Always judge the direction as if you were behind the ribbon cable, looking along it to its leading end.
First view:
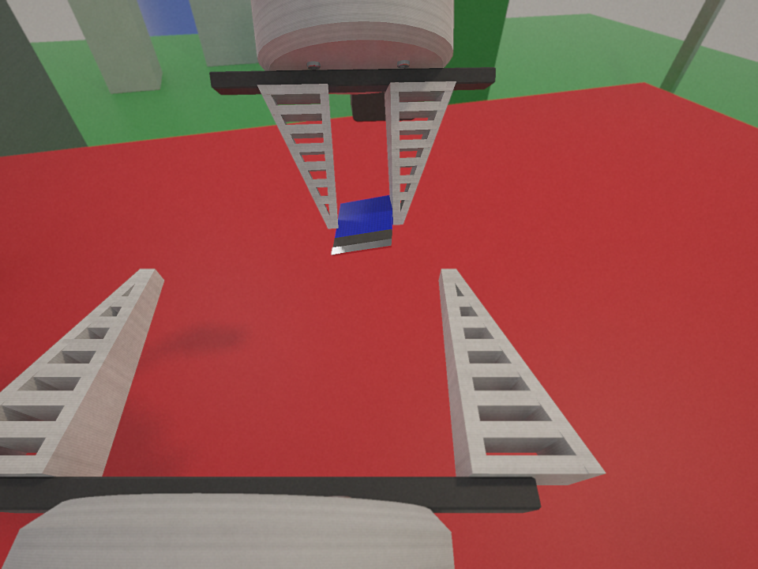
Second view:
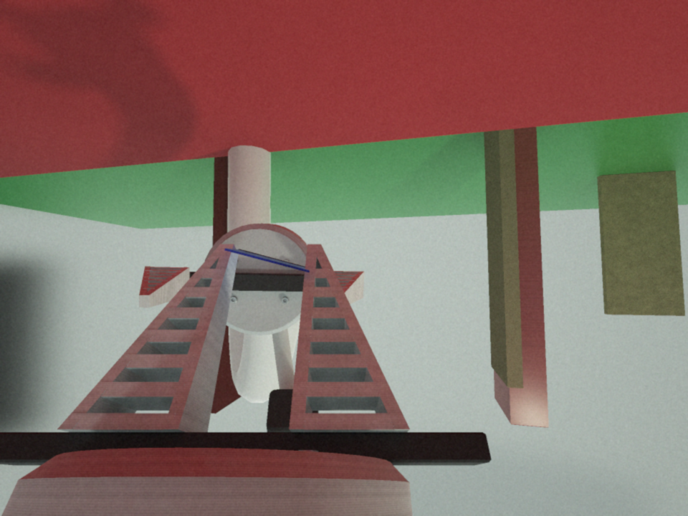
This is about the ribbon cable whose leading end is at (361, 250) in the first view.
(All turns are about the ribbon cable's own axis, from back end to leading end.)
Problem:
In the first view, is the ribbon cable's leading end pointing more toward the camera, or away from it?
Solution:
Toward
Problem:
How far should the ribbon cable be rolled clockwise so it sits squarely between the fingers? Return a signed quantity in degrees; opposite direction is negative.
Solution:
-15
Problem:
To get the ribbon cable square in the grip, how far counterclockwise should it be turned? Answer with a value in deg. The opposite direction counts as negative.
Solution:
15
